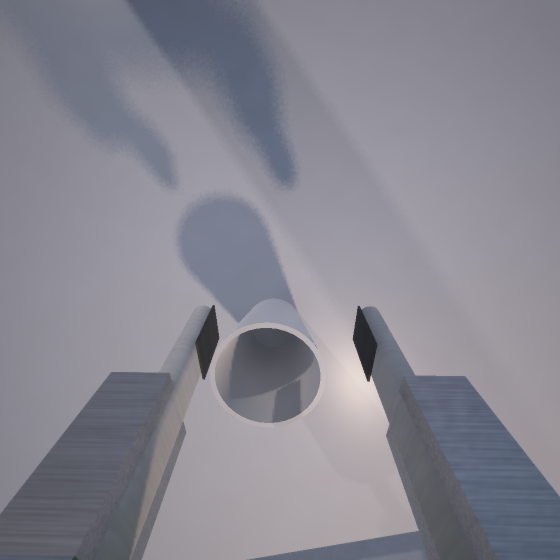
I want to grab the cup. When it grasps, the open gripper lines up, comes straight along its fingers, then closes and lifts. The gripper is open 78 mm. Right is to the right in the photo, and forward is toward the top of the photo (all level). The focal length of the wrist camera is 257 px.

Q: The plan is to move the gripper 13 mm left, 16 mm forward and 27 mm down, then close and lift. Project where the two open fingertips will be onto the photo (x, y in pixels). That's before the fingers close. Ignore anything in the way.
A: (207, 284) and (326, 285)

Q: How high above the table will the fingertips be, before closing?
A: 79 mm

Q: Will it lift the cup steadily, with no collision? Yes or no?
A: No

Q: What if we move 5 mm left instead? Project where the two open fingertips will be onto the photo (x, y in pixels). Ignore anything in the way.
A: (208, 321) and (345, 322)

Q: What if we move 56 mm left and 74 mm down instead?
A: (175, 289) and (266, 289)

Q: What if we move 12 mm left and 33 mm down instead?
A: (212, 304) and (325, 304)

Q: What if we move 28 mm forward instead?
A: (214, 272) and (358, 273)
